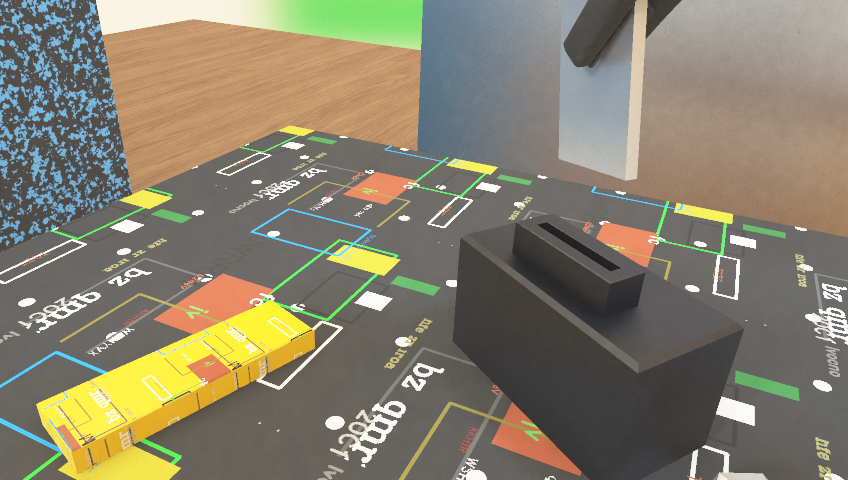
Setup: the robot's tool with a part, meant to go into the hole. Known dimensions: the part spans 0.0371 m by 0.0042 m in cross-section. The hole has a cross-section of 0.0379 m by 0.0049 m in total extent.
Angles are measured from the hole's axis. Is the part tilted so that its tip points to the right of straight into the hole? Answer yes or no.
yes
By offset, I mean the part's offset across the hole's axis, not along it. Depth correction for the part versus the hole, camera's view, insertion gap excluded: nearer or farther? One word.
farther
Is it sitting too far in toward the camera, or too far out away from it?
Too far in toward the camera
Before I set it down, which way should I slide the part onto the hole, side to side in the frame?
Left
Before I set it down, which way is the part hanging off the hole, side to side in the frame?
Right
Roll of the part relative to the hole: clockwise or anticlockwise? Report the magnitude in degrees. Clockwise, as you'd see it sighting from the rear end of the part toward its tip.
10° clockwise
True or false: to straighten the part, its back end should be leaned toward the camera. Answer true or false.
true
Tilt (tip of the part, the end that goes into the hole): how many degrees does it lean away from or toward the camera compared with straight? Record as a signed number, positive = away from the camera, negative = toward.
-7°
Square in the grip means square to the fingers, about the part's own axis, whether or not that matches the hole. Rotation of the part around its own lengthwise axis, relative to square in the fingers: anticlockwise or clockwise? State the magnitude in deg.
10° clockwise
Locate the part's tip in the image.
(594, 168)
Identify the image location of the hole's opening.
(576, 244)
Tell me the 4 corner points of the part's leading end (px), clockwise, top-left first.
(558, 159), (568, 157), (636, 179), (625, 181)
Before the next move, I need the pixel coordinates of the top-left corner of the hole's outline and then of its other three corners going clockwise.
(536, 224), (547, 221), (621, 267), (610, 271)
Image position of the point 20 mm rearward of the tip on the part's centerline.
(597, 106)
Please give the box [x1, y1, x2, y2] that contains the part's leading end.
[558, 157, 636, 181]
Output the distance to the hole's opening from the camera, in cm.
22.9 cm
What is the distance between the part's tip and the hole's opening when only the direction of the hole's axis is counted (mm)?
29.4
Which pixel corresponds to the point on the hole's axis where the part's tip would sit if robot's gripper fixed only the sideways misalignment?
(590, 165)
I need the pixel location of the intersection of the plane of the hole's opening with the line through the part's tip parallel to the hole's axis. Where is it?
(580, 247)
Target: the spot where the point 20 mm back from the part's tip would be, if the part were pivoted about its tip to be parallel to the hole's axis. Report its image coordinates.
(605, 108)
